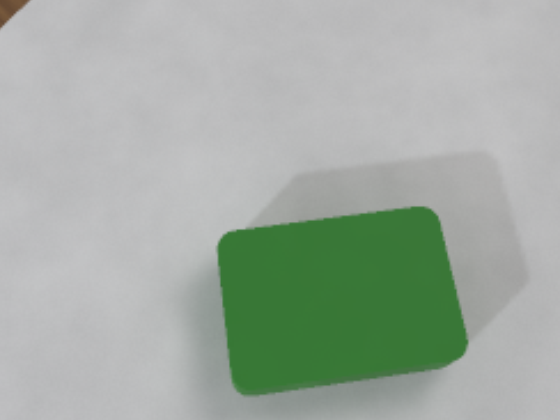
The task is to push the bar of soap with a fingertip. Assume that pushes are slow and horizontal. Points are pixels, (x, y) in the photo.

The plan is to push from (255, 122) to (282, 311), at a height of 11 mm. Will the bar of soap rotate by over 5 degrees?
Yes

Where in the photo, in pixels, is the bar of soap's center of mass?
(336, 299)

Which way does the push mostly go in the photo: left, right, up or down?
down
